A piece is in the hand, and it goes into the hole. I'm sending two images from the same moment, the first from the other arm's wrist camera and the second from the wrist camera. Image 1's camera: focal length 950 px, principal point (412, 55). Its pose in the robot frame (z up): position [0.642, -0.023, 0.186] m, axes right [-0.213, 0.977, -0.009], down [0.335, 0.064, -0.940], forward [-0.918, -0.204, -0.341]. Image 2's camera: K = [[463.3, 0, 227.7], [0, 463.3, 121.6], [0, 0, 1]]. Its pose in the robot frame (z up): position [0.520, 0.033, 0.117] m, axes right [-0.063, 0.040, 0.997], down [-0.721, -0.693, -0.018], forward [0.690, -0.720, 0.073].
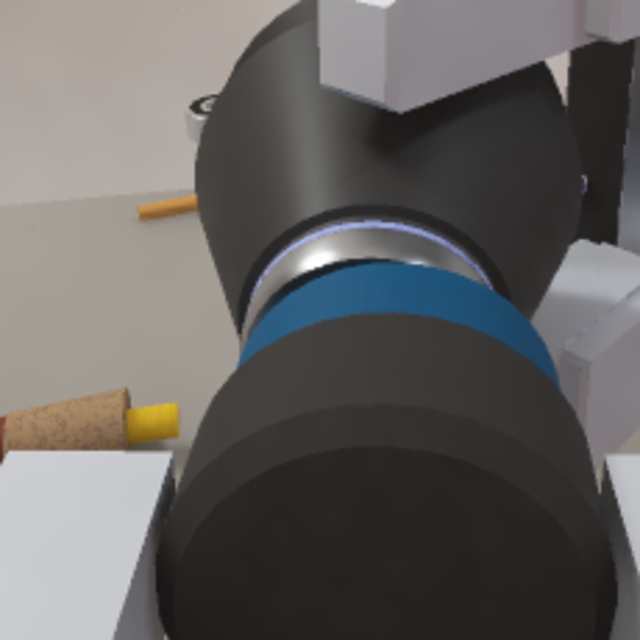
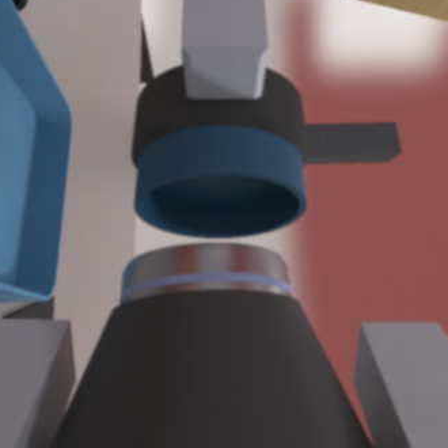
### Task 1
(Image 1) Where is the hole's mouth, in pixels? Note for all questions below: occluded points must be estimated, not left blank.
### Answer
(396, 407)

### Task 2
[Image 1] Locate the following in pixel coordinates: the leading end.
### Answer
(372, 369)

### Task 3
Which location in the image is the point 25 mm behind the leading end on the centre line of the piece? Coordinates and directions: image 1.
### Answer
(383, 248)

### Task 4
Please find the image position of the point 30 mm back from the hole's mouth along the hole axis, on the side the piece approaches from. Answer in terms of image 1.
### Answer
(406, 253)

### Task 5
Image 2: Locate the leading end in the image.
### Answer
(205, 266)

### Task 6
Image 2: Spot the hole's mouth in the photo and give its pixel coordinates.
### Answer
(220, 210)

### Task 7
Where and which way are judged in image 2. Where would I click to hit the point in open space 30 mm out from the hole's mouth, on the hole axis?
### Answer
(222, 395)

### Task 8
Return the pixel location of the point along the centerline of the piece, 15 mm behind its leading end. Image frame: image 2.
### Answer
(207, 359)

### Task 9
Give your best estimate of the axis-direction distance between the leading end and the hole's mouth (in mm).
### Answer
9.6

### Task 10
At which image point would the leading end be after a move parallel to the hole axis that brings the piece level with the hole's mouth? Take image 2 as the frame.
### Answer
(206, 216)

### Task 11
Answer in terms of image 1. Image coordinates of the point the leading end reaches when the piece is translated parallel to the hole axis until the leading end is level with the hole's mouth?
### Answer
(365, 430)

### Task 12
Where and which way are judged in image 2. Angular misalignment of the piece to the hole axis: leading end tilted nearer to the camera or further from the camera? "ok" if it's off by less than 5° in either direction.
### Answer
ok

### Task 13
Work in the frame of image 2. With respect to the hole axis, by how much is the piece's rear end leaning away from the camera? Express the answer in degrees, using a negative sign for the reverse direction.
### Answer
0

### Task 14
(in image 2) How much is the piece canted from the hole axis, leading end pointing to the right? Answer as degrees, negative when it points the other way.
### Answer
-2

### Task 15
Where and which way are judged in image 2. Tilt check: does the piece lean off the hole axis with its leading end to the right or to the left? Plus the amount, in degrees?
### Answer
2° left

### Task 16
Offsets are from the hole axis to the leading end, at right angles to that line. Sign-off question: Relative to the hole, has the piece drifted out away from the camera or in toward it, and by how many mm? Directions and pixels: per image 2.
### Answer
Out away from the camera, 3.1 mm

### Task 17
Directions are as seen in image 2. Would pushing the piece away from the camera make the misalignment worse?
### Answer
Yes

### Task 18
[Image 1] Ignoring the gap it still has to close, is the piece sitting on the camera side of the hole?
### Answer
No

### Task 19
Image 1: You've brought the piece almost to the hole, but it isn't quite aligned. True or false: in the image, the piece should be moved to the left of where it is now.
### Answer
False

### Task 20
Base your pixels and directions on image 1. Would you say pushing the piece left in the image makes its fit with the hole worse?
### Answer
Yes
